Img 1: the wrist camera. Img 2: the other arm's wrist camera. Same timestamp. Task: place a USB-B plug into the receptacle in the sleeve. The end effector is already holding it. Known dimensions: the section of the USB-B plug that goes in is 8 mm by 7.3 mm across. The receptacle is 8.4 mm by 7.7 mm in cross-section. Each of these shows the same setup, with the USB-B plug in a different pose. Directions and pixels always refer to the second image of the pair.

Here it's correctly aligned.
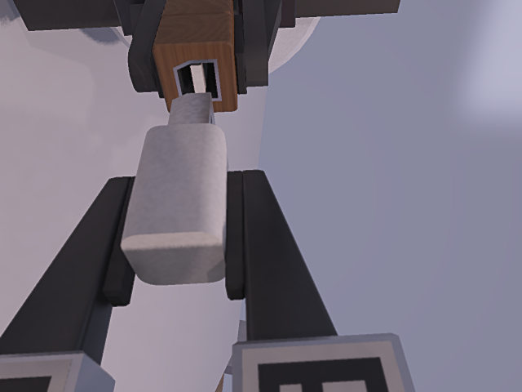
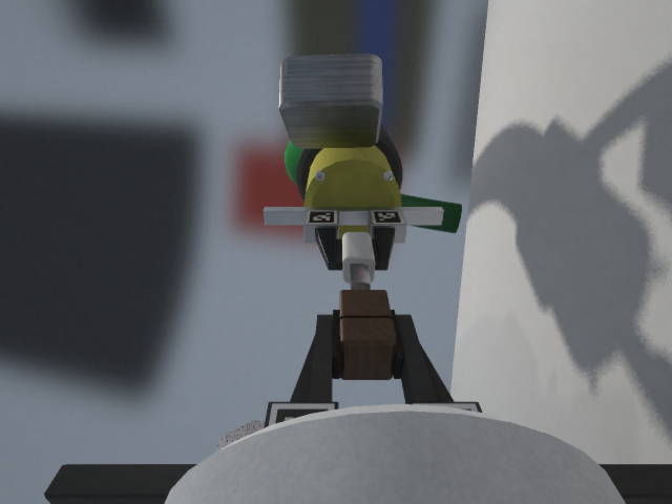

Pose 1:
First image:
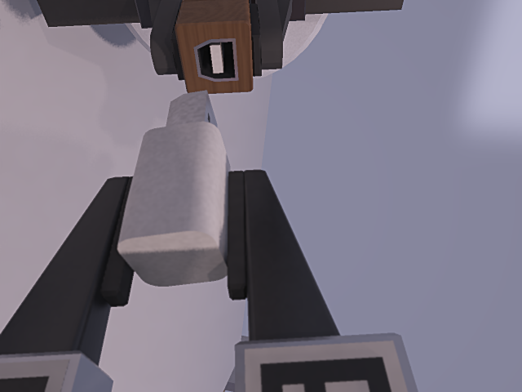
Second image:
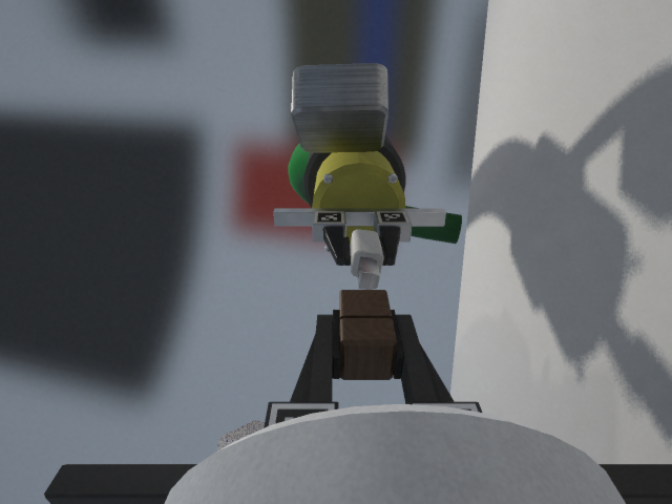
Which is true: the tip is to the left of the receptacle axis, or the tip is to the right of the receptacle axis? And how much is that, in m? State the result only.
0.0037 m right
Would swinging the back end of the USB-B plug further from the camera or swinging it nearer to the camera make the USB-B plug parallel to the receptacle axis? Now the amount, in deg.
3° nearer
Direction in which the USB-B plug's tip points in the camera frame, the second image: [0.00, 0.48, -0.88]
